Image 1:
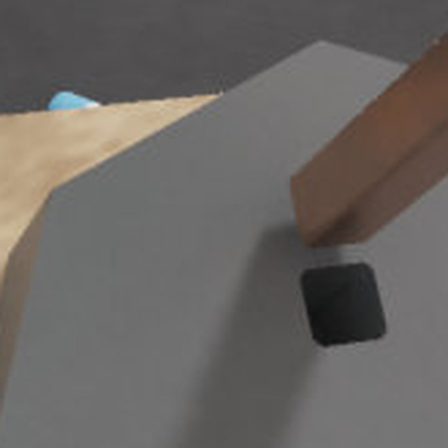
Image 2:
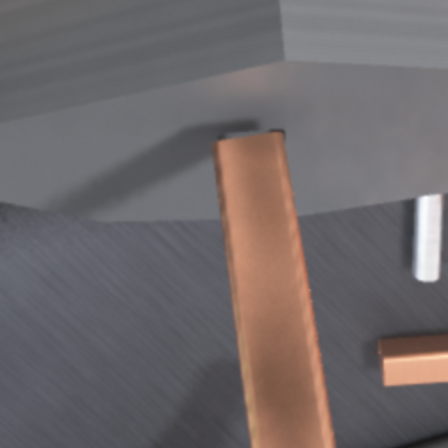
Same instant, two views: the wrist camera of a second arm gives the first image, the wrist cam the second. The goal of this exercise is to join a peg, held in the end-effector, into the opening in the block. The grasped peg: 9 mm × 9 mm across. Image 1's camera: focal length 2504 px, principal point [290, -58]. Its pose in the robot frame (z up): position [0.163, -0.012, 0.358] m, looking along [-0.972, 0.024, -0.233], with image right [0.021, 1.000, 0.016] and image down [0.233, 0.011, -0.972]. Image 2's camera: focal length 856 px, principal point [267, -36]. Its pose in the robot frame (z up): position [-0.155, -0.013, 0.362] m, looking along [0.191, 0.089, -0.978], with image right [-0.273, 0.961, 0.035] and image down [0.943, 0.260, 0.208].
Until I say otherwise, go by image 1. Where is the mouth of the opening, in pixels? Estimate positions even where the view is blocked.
[343, 304]
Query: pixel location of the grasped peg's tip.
[329, 208]
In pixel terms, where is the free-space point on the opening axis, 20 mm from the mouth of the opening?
[402, 250]
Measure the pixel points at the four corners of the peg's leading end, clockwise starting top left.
[286, 175], [355, 169], [372, 241], [302, 249]
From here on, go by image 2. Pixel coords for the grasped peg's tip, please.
[248, 145]
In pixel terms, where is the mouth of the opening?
[252, 139]
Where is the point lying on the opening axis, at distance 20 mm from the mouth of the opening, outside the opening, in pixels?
[263, 292]
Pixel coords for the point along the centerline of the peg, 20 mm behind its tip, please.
[273, 313]
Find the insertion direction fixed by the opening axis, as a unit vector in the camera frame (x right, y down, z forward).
[-0.08, -0.90, 0.43]
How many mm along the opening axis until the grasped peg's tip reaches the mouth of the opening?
3.3 mm
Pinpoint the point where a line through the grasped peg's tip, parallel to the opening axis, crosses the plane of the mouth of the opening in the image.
[246, 120]
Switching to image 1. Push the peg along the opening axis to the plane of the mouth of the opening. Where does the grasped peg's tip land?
[320, 217]
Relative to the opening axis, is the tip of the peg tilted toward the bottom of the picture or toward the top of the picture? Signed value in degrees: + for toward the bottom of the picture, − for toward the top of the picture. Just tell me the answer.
1
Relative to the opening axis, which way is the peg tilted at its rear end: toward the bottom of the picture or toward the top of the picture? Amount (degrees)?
1 degree up
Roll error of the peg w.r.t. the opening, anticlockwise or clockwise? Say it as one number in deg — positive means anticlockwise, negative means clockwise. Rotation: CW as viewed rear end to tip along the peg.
0
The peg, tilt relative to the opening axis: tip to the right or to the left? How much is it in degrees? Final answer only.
4 degrees left
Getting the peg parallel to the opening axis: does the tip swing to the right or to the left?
right
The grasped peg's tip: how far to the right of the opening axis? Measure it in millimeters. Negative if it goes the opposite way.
-2.7
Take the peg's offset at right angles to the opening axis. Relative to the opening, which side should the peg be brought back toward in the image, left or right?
Right
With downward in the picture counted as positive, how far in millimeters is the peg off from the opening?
-10.3 mm
